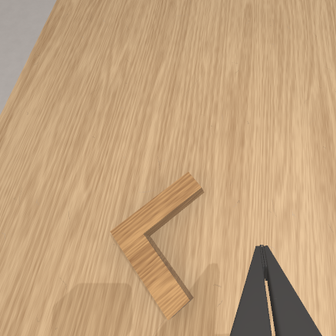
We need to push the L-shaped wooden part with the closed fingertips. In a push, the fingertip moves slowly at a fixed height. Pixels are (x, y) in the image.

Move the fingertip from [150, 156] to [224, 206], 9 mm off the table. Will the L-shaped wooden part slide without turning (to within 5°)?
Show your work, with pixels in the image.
In the image, it goes mostly right.
The center of mass is at [159, 237].
The push's line passes above the center of mass.
Pushing right, above the center of mass, turns it clockwise.
Answer: No.
